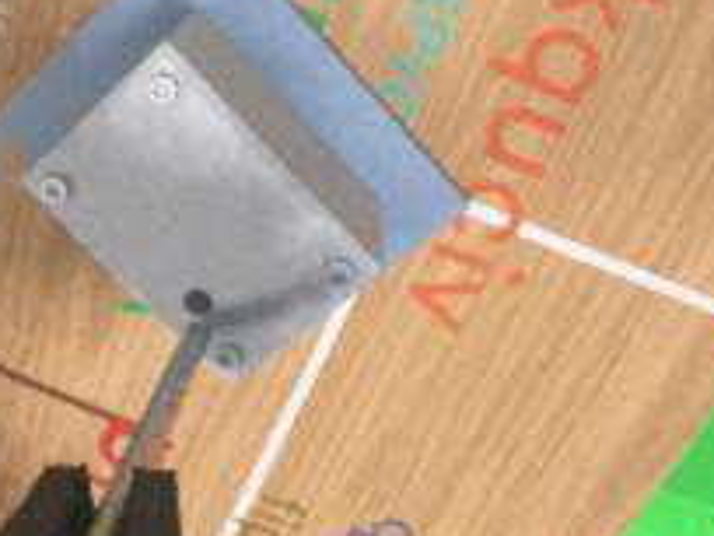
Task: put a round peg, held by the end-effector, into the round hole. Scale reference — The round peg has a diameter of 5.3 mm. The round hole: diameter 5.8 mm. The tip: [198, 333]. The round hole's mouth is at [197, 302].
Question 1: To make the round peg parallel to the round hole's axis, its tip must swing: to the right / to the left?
left
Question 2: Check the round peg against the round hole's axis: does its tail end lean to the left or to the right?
left
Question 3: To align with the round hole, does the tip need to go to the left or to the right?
left
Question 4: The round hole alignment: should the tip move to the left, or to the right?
left
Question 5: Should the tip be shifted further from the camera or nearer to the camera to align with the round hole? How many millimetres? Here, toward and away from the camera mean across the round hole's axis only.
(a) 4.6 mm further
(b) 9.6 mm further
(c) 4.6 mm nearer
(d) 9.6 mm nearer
c
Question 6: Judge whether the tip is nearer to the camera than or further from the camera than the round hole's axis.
further
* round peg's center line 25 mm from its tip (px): [162, 410]
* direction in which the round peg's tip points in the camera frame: [0.13, -0.32, 0.94]
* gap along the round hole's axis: 2.9 mm
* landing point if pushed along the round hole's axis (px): [200, 325]
